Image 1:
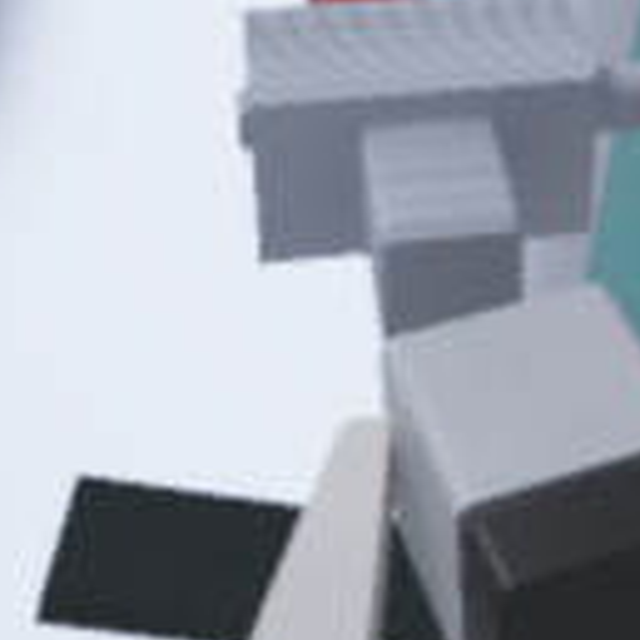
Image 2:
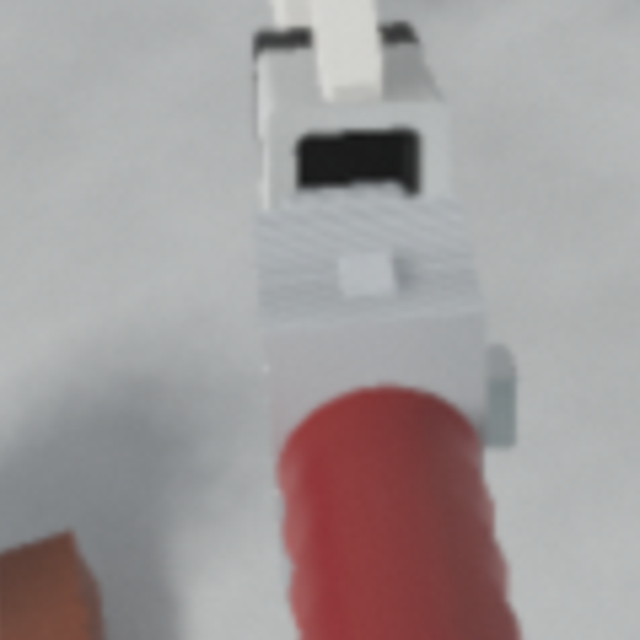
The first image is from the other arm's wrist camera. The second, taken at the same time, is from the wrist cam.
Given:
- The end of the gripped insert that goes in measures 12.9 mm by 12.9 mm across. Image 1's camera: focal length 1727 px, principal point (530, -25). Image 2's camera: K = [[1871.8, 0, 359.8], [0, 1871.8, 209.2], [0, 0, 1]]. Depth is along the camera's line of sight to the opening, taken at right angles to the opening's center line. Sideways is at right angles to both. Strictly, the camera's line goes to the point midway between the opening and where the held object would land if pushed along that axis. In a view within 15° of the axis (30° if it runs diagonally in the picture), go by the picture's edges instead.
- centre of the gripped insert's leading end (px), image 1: (453, 290)
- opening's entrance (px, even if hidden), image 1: (498, 400)
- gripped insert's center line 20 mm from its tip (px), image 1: (424, 158)
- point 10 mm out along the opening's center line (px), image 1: (458, 326)
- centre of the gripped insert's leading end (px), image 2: (344, 235)
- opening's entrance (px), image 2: (359, 188)
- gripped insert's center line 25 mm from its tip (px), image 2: (368, 392)
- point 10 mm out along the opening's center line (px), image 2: (369, 226)
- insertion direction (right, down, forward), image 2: [-0.11, -0.41, 0.91]
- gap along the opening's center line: 11.5 mm
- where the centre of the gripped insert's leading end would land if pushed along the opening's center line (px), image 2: (333, 191)
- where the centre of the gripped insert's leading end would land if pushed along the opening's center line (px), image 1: (498, 375)

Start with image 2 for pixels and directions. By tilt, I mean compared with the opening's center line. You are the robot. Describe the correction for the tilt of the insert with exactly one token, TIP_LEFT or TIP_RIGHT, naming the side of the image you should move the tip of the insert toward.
TIP_LEFT

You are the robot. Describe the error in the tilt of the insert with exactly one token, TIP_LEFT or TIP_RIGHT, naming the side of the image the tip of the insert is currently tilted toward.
TIP_RIGHT

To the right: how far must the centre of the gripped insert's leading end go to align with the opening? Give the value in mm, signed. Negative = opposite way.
+2.8

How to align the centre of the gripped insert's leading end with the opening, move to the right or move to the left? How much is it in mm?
right, 2.8 mm

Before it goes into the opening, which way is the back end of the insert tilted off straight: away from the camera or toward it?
The back end is tilted 10.6° away from the camera.

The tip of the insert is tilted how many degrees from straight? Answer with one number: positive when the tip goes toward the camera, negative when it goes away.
+10.6°
